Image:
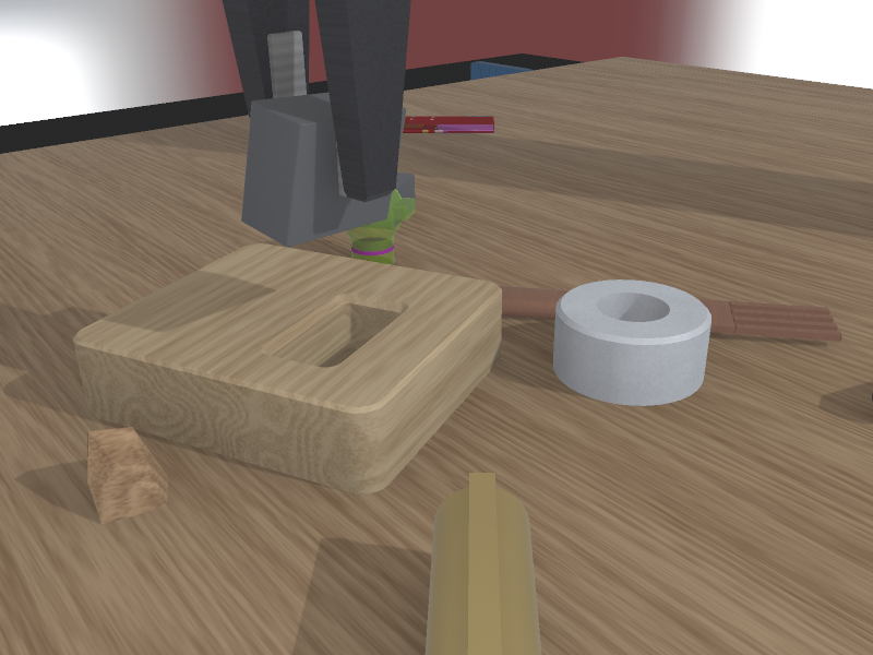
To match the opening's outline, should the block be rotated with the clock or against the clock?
against

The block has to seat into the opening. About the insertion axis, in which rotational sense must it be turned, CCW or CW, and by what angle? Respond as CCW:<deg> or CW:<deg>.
CCW:12

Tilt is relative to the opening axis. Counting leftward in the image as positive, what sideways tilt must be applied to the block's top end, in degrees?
11°

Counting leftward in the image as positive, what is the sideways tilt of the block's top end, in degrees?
-11°

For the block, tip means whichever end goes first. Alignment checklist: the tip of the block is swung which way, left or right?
left

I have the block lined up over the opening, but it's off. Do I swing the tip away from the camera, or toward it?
Toward the camera.

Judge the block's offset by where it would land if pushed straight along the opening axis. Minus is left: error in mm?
-3 mm

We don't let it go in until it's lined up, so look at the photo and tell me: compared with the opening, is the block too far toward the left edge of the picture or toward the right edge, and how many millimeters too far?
Toward the left edge, 3 mm

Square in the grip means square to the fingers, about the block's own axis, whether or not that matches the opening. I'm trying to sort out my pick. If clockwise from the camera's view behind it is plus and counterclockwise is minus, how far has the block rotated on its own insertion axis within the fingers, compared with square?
-6°

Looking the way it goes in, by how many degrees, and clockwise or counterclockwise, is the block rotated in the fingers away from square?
It's rotated 6° counterclockwise away from square.
